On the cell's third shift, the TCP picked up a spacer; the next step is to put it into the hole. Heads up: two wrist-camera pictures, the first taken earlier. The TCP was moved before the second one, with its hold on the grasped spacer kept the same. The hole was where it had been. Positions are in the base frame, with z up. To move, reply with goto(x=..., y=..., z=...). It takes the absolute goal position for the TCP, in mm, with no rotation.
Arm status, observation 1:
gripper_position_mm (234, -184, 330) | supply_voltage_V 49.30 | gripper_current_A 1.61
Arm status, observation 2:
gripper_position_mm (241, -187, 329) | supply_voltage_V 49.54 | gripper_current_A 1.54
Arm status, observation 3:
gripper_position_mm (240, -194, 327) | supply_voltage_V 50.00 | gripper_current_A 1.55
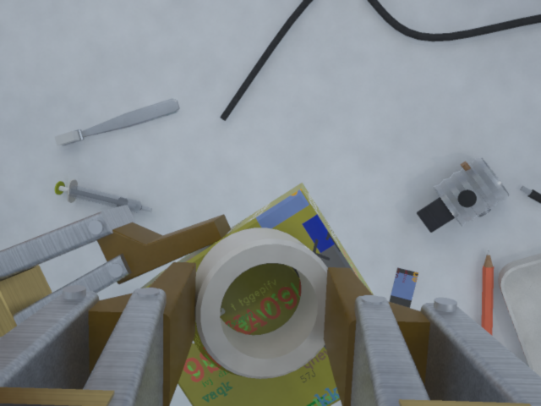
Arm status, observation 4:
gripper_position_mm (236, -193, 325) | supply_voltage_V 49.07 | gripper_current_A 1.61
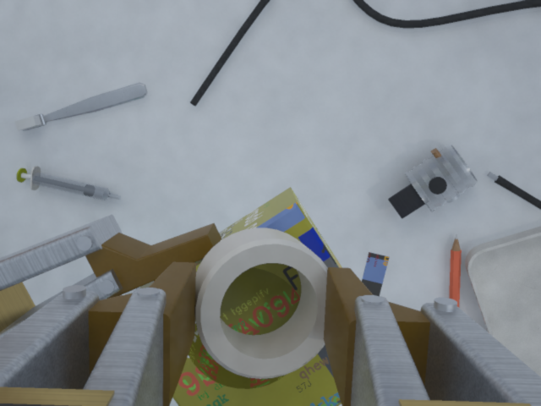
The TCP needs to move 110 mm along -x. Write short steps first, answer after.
Now at (236, -193, 325)
Move by (-110, 0, 0)
x: 236 - 110 = 126
y: -193 + 0 = -193
z: 325 + 0 = 325
=> goto(x=126, y=-193, z=325)
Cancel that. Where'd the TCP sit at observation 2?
(241, -187, 329)
